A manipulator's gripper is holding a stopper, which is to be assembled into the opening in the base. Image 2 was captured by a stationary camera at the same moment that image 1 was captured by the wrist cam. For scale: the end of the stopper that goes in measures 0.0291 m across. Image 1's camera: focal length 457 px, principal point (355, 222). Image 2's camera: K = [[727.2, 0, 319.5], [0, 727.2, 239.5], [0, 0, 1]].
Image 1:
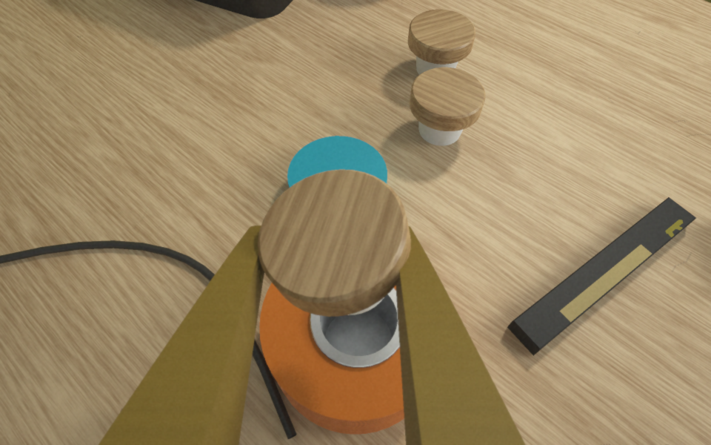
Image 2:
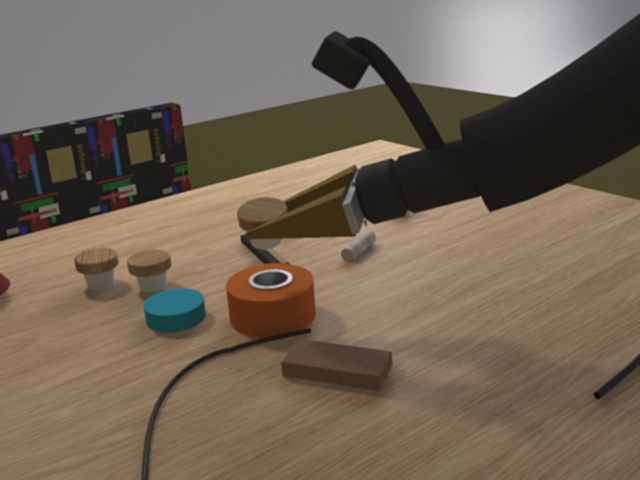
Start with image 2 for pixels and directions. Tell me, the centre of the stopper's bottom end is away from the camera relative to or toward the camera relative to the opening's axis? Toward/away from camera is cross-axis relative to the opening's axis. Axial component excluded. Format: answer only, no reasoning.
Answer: toward
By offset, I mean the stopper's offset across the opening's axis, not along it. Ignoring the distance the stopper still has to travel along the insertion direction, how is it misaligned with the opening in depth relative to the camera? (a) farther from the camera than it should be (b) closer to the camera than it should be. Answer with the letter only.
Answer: b
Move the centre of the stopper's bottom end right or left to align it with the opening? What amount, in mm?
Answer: 1 mm right
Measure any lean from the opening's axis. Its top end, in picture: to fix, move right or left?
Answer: right
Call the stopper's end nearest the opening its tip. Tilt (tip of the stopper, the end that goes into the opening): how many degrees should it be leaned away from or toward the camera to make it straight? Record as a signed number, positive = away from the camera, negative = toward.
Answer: -11°
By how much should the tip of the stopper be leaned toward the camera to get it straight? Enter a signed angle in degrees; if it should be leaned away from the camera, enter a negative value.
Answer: 11°
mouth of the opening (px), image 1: (358, 317)
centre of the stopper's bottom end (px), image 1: (352, 277)
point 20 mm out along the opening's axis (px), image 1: (359, 296)
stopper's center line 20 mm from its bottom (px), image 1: (338, 247)
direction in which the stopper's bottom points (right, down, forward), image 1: [0.19, 0.52, 0.83]
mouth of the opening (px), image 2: (270, 278)
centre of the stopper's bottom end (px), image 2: (266, 240)
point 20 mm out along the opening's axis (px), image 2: (268, 257)
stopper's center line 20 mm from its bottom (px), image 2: (263, 220)
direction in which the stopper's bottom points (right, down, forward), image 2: [0.08, 0.84, 0.54]
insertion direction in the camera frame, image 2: [0.06, 0.93, 0.37]
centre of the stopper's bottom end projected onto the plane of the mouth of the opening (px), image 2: (270, 279)
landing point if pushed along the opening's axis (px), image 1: (353, 317)
